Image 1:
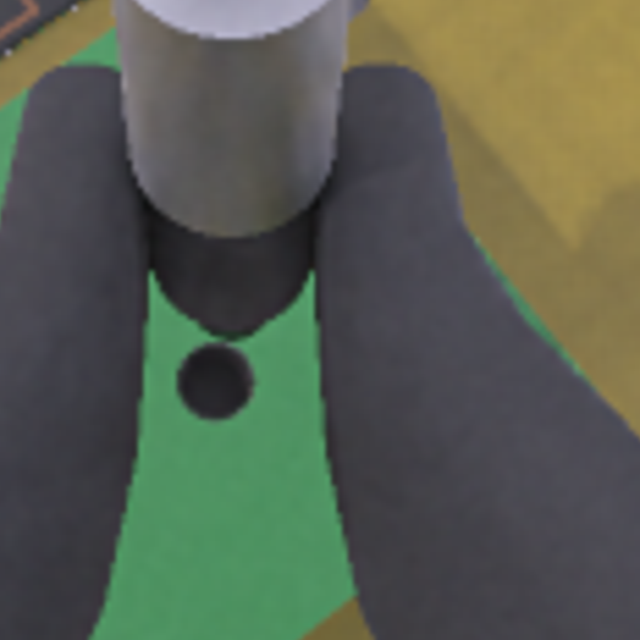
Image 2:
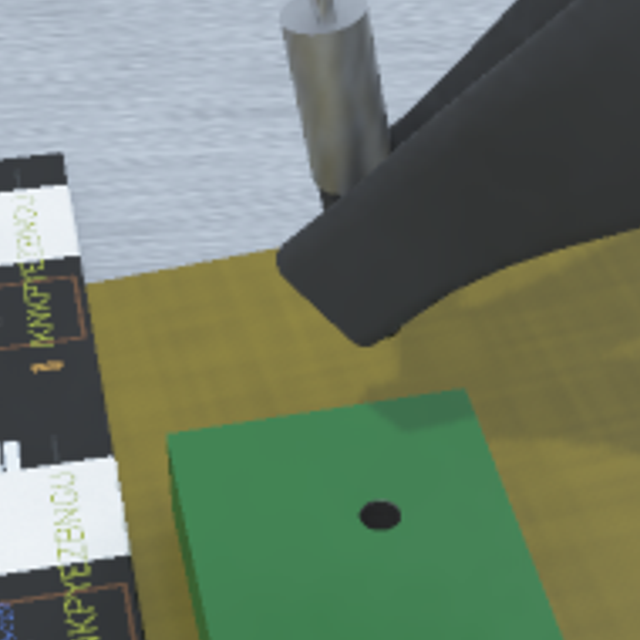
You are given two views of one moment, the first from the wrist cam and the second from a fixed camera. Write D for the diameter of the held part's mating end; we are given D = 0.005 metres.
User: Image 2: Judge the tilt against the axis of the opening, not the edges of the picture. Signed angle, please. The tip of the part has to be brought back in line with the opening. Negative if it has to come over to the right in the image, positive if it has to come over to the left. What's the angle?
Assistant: 9°
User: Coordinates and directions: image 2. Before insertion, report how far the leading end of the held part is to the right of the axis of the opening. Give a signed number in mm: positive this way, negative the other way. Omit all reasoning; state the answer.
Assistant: 0.0
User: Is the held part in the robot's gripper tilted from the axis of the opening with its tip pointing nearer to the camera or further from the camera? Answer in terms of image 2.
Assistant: Nearer
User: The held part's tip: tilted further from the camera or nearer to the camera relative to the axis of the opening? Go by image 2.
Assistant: Nearer
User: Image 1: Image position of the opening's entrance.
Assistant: [215, 381]
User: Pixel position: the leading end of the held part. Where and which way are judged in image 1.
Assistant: [231, 303]
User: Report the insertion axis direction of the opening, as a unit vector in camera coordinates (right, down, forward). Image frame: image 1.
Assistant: [-0.03, 0.31, 0.95]
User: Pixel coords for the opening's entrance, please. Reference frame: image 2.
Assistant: [380, 515]
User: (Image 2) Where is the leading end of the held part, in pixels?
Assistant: [383, 327]
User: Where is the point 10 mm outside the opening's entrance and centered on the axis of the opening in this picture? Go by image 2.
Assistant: [381, 466]
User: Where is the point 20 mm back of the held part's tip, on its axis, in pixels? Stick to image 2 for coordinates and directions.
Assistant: [360, 204]
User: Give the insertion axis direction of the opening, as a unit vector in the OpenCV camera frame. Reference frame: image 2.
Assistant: [-0.01, 0.76, 0.65]
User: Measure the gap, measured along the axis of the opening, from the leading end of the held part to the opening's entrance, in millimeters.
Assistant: 35.6
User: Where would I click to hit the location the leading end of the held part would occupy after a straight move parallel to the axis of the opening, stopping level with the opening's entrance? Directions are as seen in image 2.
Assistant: [380, 515]
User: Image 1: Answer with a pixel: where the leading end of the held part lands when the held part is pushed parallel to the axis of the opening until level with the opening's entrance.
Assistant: [215, 381]
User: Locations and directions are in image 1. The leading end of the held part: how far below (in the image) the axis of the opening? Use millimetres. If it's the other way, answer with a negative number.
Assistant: 0.0
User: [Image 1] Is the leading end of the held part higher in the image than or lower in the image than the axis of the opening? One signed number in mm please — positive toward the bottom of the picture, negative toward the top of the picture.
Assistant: 0.0
